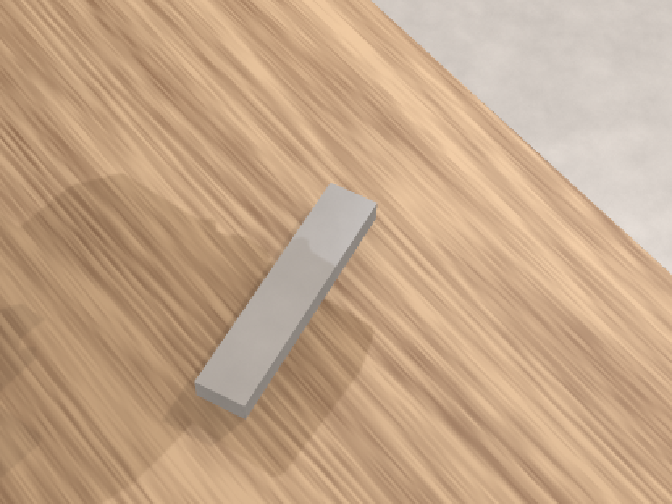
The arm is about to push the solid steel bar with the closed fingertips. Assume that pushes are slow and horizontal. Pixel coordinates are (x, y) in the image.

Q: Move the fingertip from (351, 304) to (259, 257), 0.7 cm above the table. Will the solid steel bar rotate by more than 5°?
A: Yes
